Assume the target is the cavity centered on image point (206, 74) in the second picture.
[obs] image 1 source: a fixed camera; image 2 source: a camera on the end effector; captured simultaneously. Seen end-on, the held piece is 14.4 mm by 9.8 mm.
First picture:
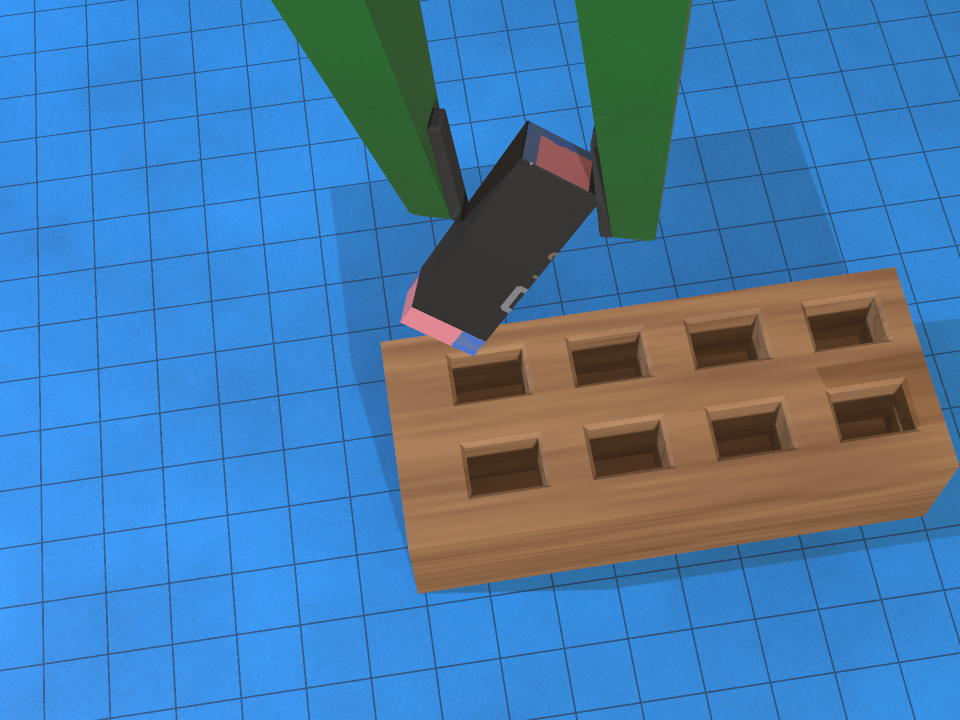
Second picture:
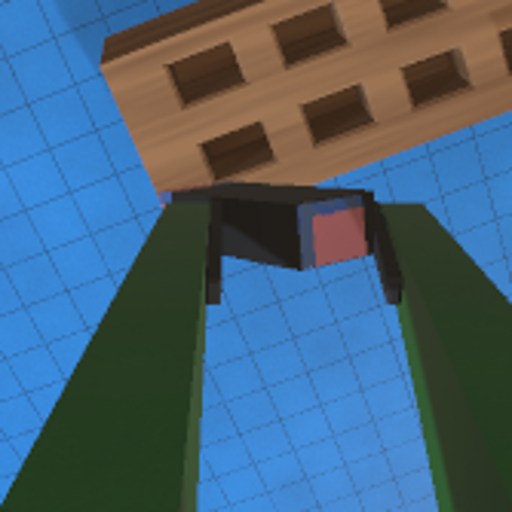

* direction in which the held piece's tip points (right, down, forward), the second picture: [-0.52, -0.08, 0.85]
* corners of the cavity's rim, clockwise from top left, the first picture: [450, 357], [521, 346], [529, 391], [457, 401]
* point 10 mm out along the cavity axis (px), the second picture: [209, 86]
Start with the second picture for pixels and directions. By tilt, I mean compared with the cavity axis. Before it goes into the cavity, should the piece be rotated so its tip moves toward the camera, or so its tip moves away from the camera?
It should be rotated so its tip moves toward the camera.
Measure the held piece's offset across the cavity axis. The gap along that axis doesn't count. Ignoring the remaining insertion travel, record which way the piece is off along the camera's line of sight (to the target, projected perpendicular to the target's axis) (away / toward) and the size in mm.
Away, 12.7 mm
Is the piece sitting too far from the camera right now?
Yes
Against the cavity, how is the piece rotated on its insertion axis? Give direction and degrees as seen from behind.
Clockwise 20°
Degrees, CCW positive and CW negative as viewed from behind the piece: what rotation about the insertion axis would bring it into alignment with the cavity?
20°
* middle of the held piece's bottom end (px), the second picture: [197, 212]
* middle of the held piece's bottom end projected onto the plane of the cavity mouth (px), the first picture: [452, 428]
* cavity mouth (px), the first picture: [489, 373]
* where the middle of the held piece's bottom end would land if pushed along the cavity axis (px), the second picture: [185, 131]
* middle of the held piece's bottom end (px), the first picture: [440, 320]
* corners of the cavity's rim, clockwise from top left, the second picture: [167, 65], [229, 41], [245, 82], [184, 106]
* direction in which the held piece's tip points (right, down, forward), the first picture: [-0.46, 0.56, 0.69]
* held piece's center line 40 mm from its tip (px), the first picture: [553, 173]
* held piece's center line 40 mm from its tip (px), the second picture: [325, 228]
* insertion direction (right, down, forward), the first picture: [0.03, 0.45, 0.89]
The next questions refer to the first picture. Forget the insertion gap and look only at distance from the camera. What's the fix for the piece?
Move it away from the camera.
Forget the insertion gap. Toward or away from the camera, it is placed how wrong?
Too much toward the camera
